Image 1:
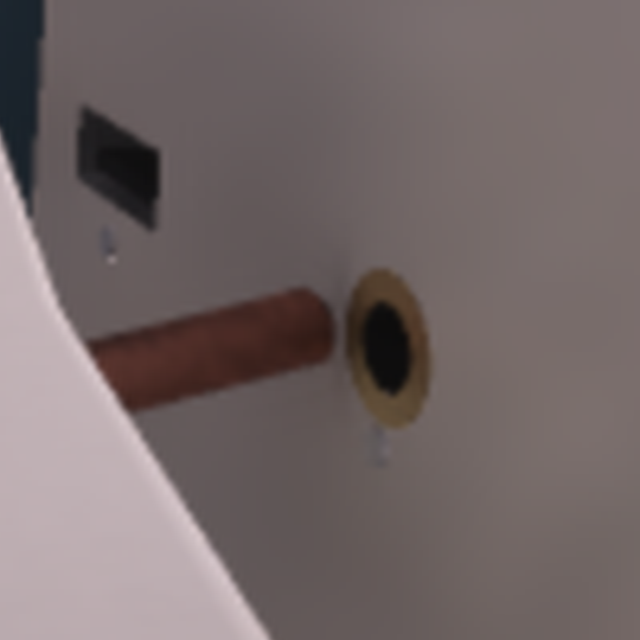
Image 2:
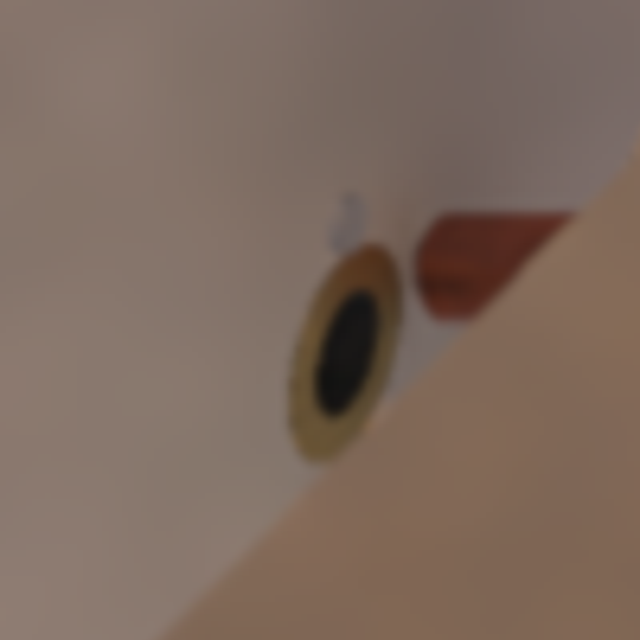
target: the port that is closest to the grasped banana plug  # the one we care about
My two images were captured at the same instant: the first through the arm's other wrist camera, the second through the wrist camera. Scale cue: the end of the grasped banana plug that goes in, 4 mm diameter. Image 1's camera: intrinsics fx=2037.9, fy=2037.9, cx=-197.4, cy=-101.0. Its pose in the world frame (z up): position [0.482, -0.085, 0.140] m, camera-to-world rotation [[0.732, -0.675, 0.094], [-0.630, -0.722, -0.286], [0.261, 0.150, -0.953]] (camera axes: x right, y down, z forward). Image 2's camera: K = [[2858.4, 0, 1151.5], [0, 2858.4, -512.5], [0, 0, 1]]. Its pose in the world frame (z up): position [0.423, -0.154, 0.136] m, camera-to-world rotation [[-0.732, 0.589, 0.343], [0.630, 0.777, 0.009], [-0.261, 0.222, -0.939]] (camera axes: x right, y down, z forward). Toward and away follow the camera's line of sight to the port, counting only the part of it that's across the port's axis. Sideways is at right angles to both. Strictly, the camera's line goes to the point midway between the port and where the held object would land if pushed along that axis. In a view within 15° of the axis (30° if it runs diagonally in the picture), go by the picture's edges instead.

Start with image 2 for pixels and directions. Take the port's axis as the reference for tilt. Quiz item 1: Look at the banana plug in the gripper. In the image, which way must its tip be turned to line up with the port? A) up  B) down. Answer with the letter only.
A
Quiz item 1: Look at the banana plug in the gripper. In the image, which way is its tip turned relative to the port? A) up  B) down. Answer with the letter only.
B
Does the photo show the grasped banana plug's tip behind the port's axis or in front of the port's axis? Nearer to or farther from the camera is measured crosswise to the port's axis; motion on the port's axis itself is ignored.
Behind
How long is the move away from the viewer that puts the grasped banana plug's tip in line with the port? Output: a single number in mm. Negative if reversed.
-4.2
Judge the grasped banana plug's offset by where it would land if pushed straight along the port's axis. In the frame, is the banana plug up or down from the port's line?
It's up from the line in the frame.
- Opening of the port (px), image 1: x=387, y=348
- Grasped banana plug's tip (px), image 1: x=322, y=322
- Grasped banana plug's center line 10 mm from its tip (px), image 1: x=145, y=368
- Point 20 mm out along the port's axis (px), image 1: x=4, y=370
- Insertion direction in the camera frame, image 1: [0.96, 0.01, 0.27]
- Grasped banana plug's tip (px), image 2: x=432, y=266
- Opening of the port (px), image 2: x=346, y=352
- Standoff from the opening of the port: 0.4 mm
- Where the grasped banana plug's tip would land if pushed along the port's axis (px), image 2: x=422, y=264
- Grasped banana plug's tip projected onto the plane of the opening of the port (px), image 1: x=330, y=321
